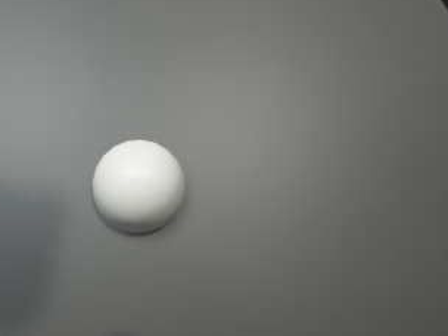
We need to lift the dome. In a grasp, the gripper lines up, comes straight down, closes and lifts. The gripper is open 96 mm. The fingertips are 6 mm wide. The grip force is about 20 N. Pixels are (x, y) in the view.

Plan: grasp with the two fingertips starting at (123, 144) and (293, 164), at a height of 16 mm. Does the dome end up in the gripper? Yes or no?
No
